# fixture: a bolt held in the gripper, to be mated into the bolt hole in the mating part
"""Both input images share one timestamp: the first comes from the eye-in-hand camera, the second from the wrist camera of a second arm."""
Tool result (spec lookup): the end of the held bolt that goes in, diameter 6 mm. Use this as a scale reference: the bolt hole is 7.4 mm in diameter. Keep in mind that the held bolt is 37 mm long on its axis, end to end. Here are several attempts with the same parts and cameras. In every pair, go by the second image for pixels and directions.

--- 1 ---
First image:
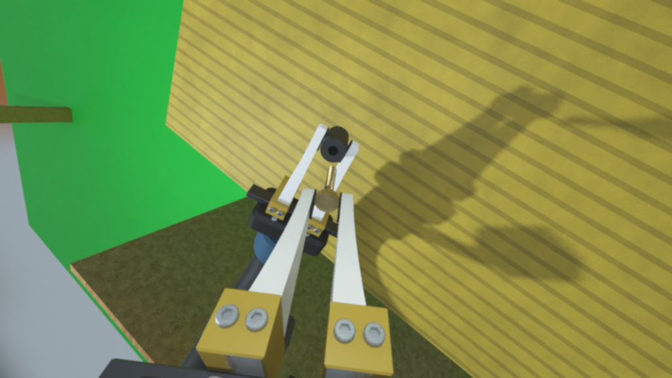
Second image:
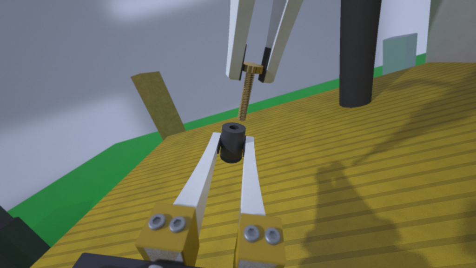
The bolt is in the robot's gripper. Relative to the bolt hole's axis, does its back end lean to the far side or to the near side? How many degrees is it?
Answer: Near side, 2°

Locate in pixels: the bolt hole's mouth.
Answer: (233, 127)

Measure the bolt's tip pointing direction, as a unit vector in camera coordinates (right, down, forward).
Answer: [-0.16, 0.85, 0.50]

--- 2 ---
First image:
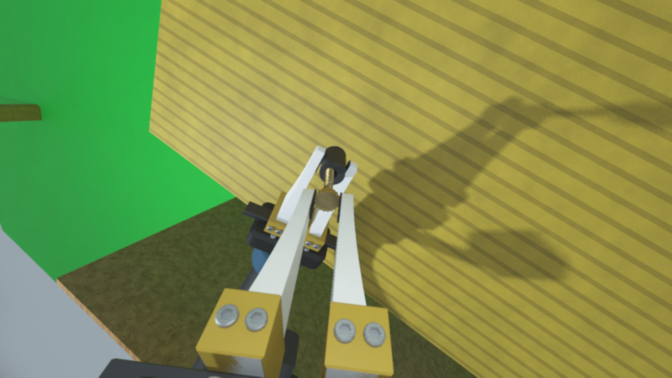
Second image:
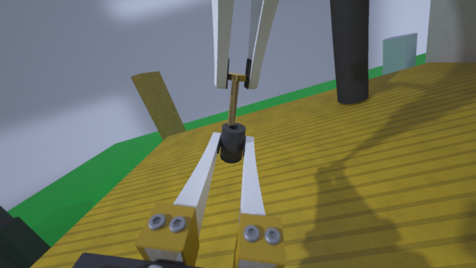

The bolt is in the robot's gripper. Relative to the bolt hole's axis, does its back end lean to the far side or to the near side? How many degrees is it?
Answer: Far side, 4°

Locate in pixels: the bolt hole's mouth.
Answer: (233, 127)

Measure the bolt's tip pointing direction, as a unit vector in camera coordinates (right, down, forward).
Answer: [-0.12, 0.91, 0.41]

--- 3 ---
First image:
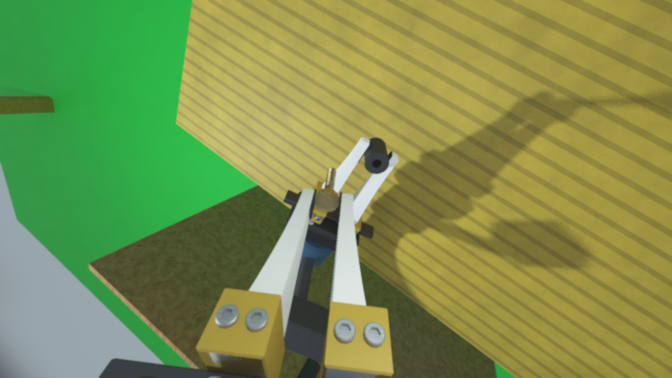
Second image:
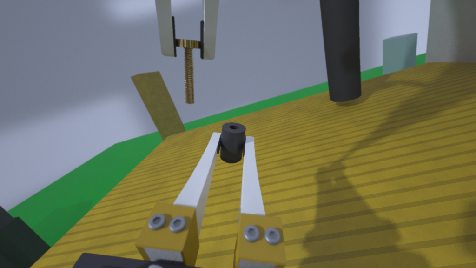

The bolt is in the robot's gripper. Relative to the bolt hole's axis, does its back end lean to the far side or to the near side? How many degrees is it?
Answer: Far side, 3°

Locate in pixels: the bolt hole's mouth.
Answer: (233, 127)

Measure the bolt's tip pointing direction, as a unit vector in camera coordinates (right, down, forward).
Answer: [-0.09, 0.90, 0.42]

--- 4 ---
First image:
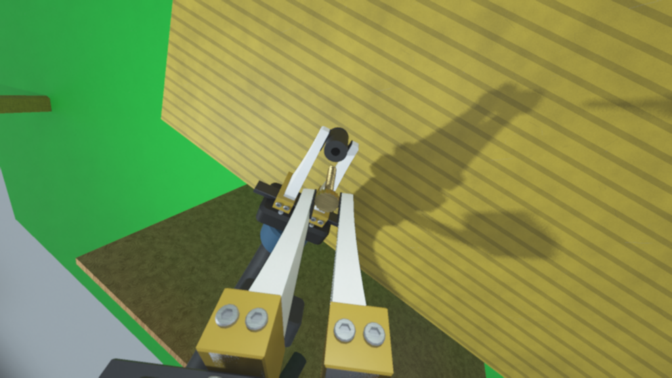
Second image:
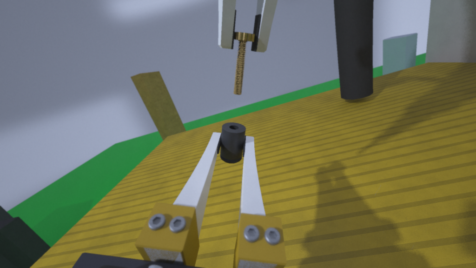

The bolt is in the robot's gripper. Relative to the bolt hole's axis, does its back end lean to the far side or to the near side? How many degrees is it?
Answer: 0°

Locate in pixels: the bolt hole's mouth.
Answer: (233, 127)

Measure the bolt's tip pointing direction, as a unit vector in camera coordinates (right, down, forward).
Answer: [-0.10, 0.88, 0.46]
